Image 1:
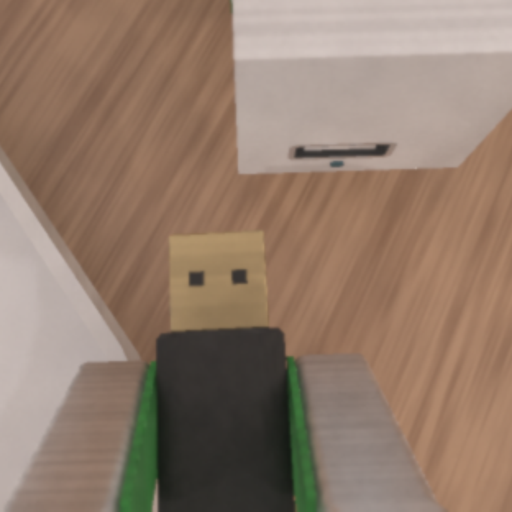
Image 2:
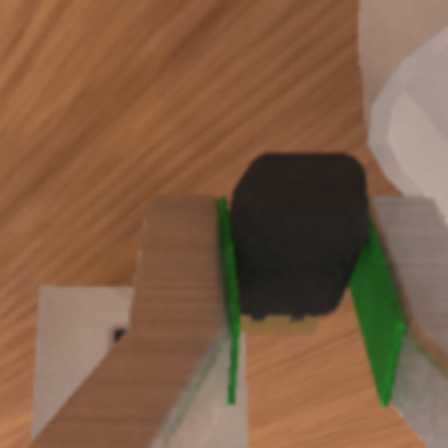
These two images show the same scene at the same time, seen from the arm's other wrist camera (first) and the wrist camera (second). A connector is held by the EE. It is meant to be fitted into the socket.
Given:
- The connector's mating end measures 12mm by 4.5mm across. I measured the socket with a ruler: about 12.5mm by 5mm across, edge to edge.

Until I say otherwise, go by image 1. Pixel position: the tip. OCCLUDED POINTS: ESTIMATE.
[217, 234]

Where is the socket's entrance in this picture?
[341, 151]

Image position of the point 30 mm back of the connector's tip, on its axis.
[226, 492]

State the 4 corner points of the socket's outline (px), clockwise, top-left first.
[295, 146], [391, 143], [384, 155], [293, 158]

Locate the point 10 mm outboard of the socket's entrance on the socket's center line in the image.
[347, 225]

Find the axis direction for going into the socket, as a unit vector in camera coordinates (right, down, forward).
[-0.03, -0.94, 0.35]

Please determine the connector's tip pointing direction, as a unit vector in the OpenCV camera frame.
[-0.05, -0.95, 0.32]

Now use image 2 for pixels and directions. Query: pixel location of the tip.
[272, 319]

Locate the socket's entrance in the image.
[154, 344]

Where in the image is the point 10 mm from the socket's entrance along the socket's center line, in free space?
[154, 320]

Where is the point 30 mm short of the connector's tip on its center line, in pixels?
[298, 218]

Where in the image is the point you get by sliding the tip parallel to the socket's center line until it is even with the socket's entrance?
[264, 344]

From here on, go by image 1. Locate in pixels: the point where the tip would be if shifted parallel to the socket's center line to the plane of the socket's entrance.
[215, 155]

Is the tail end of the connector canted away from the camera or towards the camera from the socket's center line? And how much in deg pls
away, 2°

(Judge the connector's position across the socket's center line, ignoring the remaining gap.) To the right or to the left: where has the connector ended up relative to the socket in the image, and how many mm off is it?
To the left, 17 mm

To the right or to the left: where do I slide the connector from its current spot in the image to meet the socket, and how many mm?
To the right, 17 mm
